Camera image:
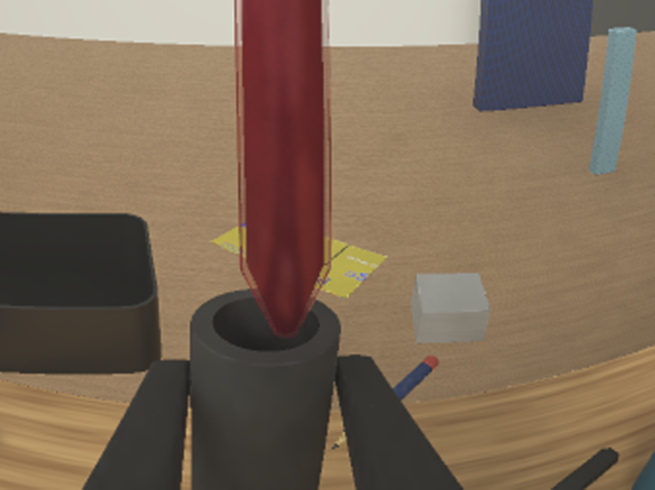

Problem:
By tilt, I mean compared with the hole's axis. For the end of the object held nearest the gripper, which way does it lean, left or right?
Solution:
left
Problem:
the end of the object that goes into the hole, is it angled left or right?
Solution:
right
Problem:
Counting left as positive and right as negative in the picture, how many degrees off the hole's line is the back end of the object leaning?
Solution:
3°
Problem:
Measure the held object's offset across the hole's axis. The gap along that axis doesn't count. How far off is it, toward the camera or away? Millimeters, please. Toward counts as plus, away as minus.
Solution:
+4 mm
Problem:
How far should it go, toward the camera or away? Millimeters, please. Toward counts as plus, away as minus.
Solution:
-4 mm
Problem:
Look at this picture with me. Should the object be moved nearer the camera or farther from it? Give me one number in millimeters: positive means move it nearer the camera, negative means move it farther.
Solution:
-4 mm
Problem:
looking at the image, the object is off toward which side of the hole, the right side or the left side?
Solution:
the right side
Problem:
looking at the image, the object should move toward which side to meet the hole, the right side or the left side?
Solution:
the left side
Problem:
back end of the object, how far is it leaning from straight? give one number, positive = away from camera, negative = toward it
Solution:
+4°
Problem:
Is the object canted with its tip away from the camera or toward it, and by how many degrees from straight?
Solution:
Tip toward the camera, 4°
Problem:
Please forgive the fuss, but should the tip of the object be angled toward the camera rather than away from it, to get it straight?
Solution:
No
